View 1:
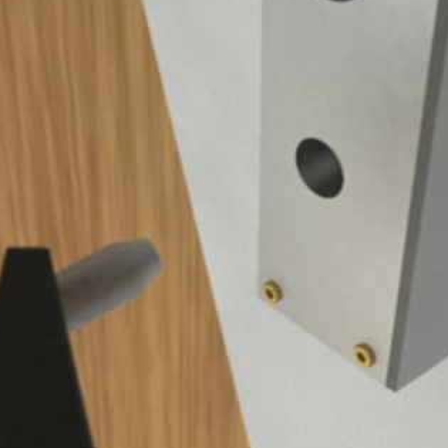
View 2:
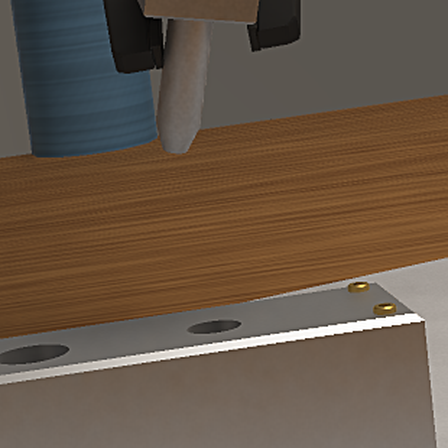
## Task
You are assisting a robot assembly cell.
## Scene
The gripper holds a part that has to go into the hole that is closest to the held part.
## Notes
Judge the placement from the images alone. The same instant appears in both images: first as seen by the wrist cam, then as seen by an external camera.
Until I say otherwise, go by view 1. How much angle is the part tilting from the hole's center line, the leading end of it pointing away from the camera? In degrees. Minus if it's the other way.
-17
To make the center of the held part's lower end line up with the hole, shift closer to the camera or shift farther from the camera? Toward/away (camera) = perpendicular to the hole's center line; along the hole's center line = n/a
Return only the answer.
farther
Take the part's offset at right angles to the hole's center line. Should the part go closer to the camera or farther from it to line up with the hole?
Farther
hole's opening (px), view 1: (318, 168)
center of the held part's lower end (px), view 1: (153, 252)
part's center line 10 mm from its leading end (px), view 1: (88, 288)
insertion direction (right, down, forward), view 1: [0.82, -0.44, 0.37]
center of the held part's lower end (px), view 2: (174, 149)
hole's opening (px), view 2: (213, 326)
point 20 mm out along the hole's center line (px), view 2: (200, 218)
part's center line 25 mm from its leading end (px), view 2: (191, 11)
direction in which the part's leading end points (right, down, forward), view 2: [-0.08, 0.91, 0.41]
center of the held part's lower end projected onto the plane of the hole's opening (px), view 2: (197, 326)
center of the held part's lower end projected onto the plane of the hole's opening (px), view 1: (330, 157)
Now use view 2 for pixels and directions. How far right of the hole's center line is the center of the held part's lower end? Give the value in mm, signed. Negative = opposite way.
-3.0
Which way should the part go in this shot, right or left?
It should go right.
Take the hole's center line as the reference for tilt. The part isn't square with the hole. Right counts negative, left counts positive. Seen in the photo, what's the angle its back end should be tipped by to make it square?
14°
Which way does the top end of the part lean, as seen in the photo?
Right
